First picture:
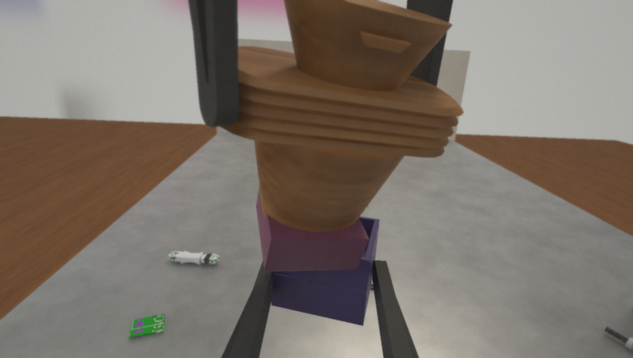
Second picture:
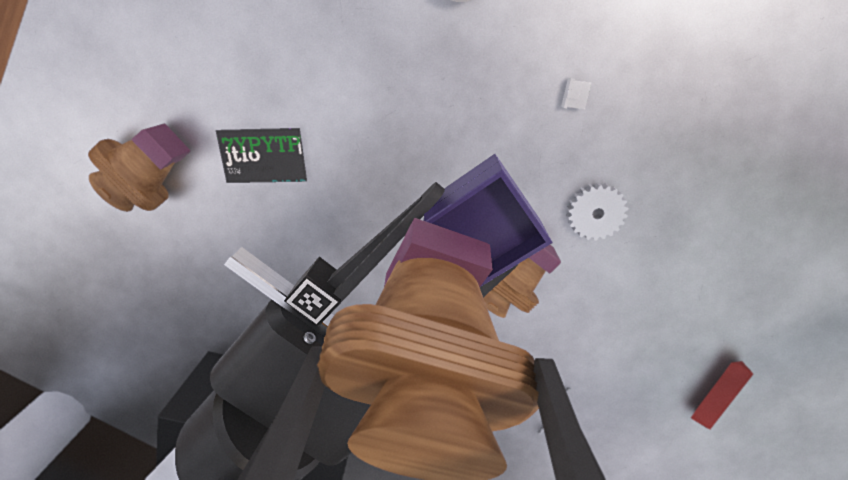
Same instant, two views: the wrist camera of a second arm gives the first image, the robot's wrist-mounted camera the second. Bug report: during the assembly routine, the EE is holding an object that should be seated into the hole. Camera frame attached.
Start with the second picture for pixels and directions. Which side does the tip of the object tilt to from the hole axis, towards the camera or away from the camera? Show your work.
Tip at [436, 256]
50 mm back along its center line: [431, 392]
If it were straight, that would be at [432, 348]
The difference has a component of 51.2 px away from the camera
At about 3.36 px/mm, that's 51.2 / 3.36 = 15.2 mm
Its back end leans asin(15.2 / 50) = 18° that way, so its tip points towards the camera
Answer: towards

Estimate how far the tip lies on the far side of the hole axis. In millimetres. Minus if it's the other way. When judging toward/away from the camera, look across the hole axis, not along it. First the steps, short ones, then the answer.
The second picture: tip at [436, 256], hole at [488, 233]
The first picture: tip at [302, 238], hole at [330, 230]
Let g be the gap along the axis, d the offset away from the second picture's camera, and s the offset to the right in the second picture
s ≈ -18.0 mm
In the second picture it looks 3.9 mm out along the axis: 0.39 g + 0.91 d + 0.14 s = 3.9
In the first picture it looks -3.0 mm out along the axis: 0.89 g - 0.3 d + 0.34 s = -3.0
Solving: g = 5.1 mm, d = 4.9 mm
Answer: 4.9

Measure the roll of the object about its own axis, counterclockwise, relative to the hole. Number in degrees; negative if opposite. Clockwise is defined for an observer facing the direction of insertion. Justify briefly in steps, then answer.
Across its tip, its midline runs from [401, 245] to [470, 267]
Matched to the hole, that would run from [413, 233] to [457, 278]
So it's rolled about 30° counterclockwise
Answer: 30

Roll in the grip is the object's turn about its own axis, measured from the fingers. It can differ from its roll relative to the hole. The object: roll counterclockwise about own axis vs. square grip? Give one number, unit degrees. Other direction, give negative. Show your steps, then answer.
Across its tip, its midline runs from [401, 245] to [470, 267]
Square in the fingers, that would run from [399, 255] to [473, 258]
So it's rolled about 21° clockwise
Answer: -21

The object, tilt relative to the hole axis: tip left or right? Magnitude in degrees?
right, 2°
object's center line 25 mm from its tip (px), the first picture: [322, 169]
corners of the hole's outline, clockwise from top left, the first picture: [304, 209], [374, 220], [364, 257], [278, 242]
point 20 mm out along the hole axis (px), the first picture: [334, 176]
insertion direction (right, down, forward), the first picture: [-0.05, 0.95, 0.31]
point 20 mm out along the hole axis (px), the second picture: [494, 258]
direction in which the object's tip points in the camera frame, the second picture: [0.04, -0.65, 0.76]
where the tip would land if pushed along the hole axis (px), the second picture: [436, 250]
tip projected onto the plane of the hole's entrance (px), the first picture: [301, 253]

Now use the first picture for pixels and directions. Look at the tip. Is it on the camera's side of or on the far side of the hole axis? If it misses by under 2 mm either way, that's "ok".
camera's side
